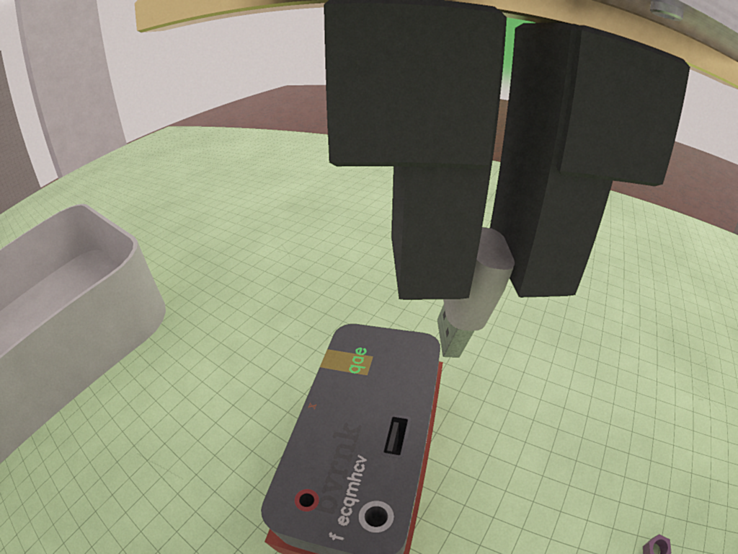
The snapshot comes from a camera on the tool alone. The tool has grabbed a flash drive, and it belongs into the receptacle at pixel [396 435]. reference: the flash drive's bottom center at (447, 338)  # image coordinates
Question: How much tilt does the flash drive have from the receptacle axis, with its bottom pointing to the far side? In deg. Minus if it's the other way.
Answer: 5

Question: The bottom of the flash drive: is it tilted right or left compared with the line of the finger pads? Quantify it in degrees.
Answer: 8° left

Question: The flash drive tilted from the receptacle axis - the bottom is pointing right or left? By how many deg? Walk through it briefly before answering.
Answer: Bottom at (447, 338)
30 mm back along its center line: (490, 247)
If it were straight, that would be at (459, 236)
The difference has a component of 30.2 px right
At about 4.89 px/mm, that's 30.2 / 4.89 = 6.2 mm
Its upper end leans asin(6.2 / 30) = 12° that way, so its bottom points left
Answer: 12° left

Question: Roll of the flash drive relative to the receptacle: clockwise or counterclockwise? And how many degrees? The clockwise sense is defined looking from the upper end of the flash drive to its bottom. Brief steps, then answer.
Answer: Across its bottom, its midline runs from (439, 337) to (456, 338)
Matched to the receptacle, that would run from (439, 336) to (456, 340)
So it's rolled about 14° counterclockwise
Answer: 14° counterclockwise

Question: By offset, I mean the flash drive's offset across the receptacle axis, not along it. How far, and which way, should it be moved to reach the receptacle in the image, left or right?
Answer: 11.5 mm left

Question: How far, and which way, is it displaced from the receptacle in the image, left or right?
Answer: 11.5 mm right

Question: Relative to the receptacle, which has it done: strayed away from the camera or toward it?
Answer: away

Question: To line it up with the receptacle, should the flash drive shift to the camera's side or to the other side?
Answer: the camera's side

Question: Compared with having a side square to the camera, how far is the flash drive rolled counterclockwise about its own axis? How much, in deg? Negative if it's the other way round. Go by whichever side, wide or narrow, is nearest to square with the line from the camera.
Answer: 29

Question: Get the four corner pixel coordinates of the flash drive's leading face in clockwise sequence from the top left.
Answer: (436, 319), (452, 320), (459, 358), (442, 357)

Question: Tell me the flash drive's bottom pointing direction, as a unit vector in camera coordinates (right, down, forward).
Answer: [-0.14, 0.71, 0.69]

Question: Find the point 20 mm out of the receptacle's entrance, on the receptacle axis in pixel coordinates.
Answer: (396, 396)

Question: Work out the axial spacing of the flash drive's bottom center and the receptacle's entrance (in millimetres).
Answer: 27.0

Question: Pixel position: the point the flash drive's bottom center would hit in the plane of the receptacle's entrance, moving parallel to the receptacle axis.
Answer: (438, 398)

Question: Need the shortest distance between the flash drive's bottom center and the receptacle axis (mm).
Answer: 18.2
